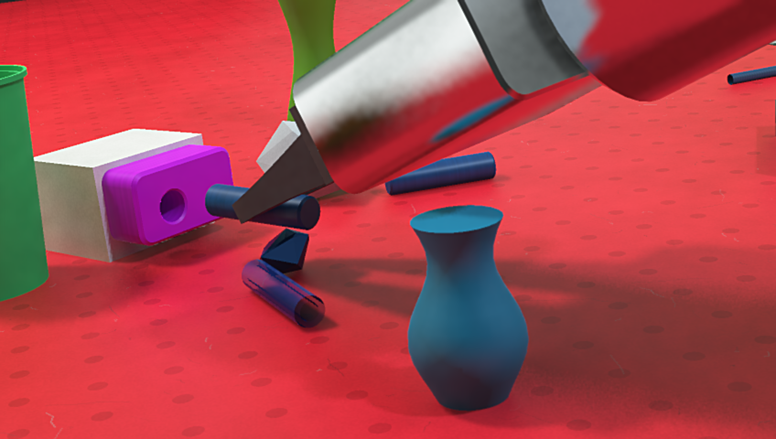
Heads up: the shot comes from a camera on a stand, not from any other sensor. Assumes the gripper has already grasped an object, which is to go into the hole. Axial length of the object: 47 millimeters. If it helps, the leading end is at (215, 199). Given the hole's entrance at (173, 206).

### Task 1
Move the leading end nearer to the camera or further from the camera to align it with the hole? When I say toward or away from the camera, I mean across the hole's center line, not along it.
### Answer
further
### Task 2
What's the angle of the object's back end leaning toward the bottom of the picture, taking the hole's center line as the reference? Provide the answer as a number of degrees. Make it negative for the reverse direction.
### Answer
0
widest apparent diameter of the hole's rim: 32 px
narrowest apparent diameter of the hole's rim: 25 px
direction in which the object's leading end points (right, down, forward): [-0.78, -0.11, 0.61]
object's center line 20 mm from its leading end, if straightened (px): (253, 204)
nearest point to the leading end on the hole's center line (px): (216, 212)
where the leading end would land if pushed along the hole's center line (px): (172, 194)
